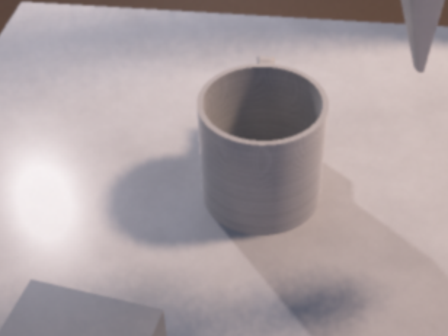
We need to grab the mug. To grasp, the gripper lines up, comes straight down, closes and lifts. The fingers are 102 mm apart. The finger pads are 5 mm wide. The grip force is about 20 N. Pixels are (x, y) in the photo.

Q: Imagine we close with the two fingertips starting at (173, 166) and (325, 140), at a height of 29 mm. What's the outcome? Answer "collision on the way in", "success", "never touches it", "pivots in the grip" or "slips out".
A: success
